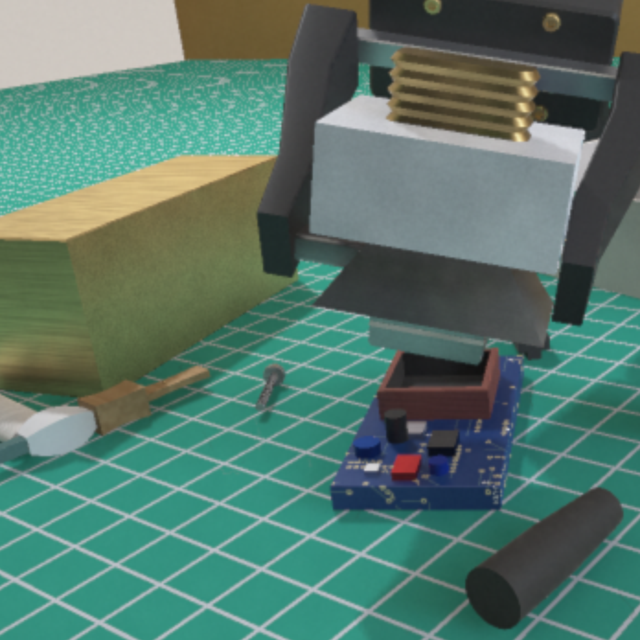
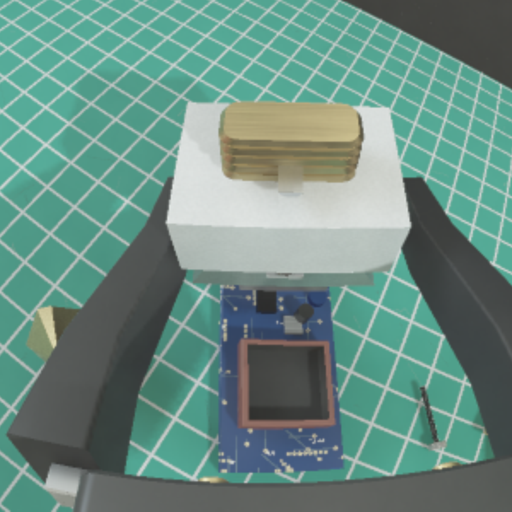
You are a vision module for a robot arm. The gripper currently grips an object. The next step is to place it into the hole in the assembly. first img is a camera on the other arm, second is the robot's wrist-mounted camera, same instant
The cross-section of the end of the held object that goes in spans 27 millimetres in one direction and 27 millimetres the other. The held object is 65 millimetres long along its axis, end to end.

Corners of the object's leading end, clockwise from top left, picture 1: [395, 308], [492, 325], [477, 364], [371, 345]
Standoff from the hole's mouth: 24.6 mm
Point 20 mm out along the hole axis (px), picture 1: [434, 303]
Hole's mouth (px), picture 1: [439, 368]
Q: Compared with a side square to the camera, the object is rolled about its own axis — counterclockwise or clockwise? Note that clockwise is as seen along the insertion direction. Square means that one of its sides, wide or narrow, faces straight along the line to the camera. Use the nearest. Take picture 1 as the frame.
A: Clockwise
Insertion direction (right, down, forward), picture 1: [0.07, 0.90, 0.42]
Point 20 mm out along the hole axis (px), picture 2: [303, 370]
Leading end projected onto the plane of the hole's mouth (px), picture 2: [267, 282]
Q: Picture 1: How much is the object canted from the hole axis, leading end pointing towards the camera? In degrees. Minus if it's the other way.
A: -3.3
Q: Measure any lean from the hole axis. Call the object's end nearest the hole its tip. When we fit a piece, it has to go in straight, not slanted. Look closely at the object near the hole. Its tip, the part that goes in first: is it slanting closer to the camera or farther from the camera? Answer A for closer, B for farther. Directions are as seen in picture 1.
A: B
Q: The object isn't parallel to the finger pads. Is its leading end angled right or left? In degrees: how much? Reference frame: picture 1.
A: 0.0°
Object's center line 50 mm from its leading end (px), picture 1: [458, 130]
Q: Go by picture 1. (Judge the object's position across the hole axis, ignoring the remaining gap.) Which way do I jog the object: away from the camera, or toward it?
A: away
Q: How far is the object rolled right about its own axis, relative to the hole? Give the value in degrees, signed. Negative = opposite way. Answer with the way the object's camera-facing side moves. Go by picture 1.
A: -2.3
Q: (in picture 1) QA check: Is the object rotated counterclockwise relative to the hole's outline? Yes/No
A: No
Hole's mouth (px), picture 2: [288, 382]
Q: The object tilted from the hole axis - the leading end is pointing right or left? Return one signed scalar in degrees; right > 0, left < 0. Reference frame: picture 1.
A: -10.9
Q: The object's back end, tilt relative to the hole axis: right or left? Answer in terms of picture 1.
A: Right
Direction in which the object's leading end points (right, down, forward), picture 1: [-0.12, 0.88, 0.46]
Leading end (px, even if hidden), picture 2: [283, 254]
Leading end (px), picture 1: [434, 335]
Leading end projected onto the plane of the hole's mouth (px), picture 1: [442, 424]
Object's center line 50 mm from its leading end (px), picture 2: [289, 162]
